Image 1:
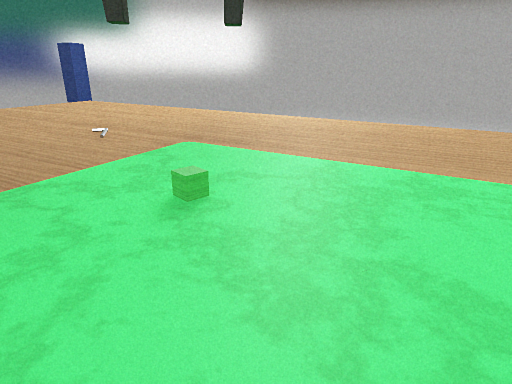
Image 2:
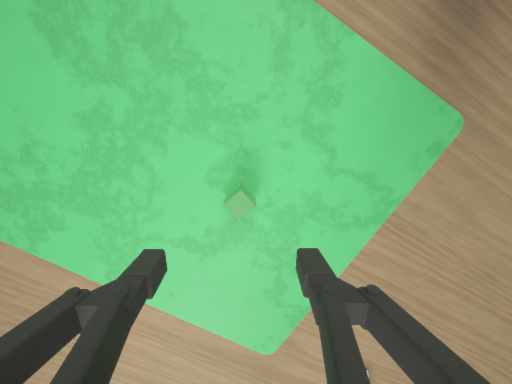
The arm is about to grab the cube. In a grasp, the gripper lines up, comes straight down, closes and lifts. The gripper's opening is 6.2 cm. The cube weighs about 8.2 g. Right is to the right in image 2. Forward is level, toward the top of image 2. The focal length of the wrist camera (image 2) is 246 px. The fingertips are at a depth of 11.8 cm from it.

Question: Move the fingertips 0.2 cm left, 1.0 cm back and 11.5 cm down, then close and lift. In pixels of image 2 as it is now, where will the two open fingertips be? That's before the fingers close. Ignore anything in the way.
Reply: (206, 197) and (272, 197)

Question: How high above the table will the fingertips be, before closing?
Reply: 0.8 cm

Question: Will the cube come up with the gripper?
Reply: Yes.

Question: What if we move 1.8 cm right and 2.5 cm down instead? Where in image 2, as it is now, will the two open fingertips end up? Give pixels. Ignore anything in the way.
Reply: (212, 234) and (319, 234)

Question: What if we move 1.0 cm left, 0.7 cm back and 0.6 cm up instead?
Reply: (142, 279) and (276, 278)

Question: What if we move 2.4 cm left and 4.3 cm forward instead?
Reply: (98, 172) and (245, 172)

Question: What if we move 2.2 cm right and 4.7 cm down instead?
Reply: (223, 218) and (317, 218)

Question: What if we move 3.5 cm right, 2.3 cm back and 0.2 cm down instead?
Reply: (240, 296) and (359, 295)

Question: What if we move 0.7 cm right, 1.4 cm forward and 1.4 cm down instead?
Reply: (185, 220) and (305, 219)

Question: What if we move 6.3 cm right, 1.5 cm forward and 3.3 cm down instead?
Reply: (289, 205) and (393, 204)
